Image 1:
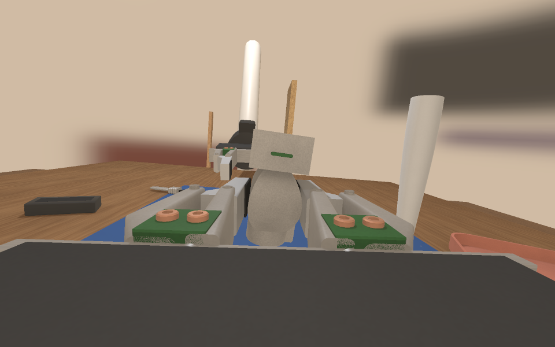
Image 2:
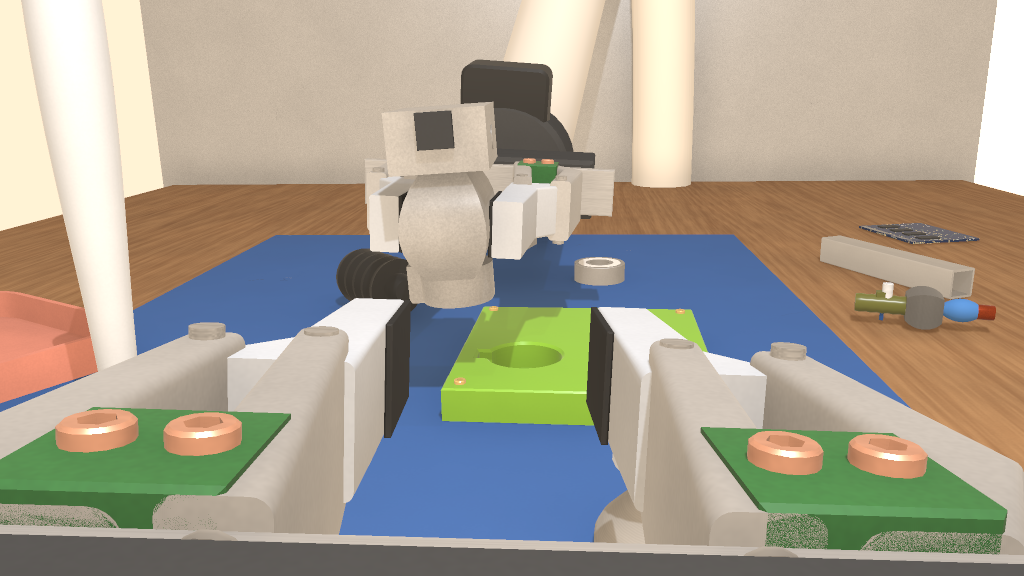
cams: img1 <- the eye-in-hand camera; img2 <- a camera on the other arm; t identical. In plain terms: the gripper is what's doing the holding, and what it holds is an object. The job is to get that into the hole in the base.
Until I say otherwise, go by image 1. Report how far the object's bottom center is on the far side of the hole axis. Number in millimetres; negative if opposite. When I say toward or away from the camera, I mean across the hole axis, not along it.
+6.9
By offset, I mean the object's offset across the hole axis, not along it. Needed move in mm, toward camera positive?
6.9 mm
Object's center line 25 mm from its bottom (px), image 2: [453, 229]
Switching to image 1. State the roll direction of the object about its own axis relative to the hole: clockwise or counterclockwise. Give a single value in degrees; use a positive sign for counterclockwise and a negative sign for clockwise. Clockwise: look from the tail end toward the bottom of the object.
+4
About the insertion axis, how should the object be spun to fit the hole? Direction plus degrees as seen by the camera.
CW 4°
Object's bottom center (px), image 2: [459, 298]
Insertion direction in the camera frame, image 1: [-0.09, 0.99, 0.14]
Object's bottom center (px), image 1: [265, 238]
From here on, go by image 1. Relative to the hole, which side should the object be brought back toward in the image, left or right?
Left
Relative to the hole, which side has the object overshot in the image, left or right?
Right
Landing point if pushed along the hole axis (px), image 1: [262, 271]
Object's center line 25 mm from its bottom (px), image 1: [271, 200]
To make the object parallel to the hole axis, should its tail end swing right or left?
Left
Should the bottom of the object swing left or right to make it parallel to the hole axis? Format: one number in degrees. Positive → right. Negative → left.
+3
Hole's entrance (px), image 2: [525, 354]
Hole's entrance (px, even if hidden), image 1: [226, 277]
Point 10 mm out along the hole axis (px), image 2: [524, 328]
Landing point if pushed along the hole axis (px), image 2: [461, 361]
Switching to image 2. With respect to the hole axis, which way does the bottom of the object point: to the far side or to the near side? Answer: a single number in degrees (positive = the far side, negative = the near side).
0
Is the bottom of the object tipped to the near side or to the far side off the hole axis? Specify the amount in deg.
0°
